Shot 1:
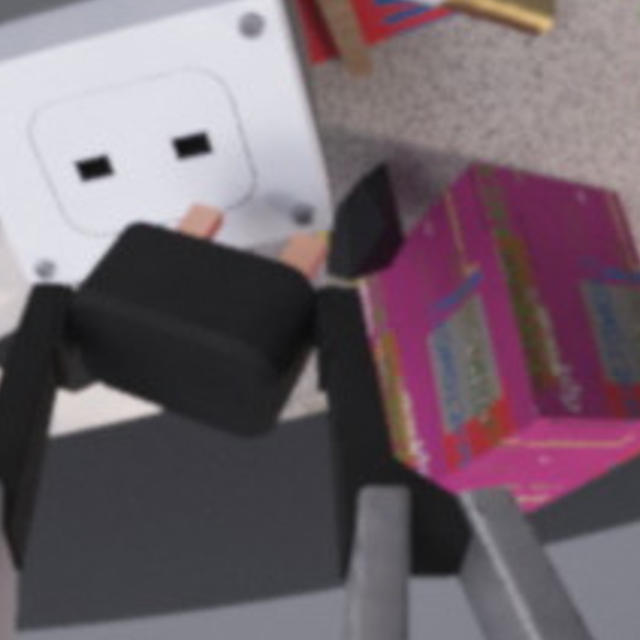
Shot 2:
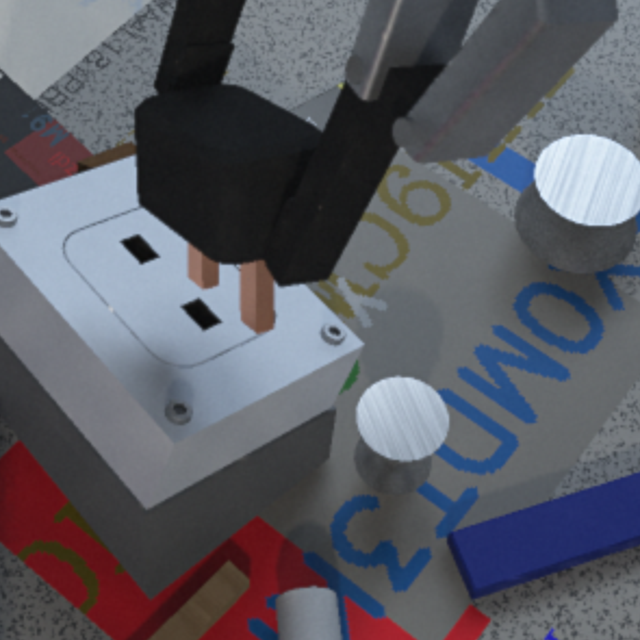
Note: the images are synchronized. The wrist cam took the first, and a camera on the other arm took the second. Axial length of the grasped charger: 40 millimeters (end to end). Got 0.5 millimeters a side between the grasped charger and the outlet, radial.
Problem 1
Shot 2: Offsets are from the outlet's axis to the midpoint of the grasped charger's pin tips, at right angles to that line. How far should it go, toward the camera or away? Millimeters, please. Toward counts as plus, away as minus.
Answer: -21.2 mm

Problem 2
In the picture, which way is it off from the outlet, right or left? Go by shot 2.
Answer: right

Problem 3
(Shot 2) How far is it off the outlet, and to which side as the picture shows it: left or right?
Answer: 13.5 mm to the right

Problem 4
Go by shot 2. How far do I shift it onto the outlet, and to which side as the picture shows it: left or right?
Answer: 13.5 mm to the left

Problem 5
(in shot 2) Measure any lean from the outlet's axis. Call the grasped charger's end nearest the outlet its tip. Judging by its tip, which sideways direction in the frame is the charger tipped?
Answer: Right

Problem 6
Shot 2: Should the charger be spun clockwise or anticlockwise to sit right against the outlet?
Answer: anticlockwise

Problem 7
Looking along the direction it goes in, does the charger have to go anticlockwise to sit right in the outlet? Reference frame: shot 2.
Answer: Yes

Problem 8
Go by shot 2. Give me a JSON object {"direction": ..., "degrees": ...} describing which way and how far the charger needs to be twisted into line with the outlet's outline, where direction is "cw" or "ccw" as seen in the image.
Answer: {"direction": "ccw", "degrees": 15}

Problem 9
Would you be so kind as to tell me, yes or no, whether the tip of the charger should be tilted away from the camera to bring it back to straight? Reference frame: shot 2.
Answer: Yes
